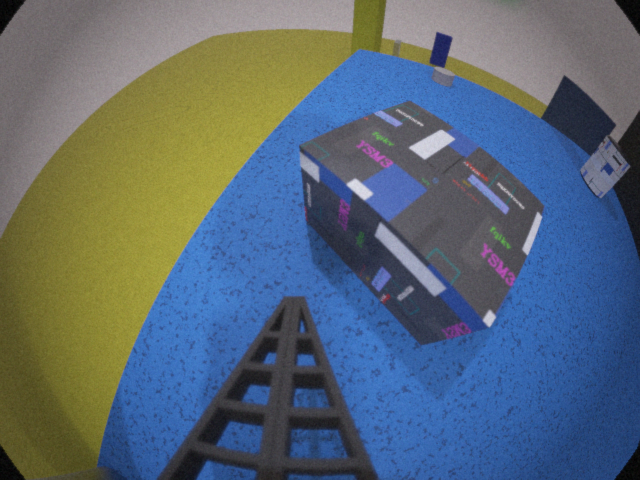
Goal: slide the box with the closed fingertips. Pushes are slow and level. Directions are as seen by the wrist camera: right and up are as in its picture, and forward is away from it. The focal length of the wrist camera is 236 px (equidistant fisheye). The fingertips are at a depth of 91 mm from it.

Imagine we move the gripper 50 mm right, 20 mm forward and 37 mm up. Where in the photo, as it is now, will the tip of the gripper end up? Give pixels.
[402, 216]

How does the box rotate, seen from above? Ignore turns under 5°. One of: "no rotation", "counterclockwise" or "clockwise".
no rotation

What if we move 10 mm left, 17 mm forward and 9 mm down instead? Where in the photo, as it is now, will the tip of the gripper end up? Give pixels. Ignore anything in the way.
[277, 311]

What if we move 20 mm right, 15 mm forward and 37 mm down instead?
[340, 364]
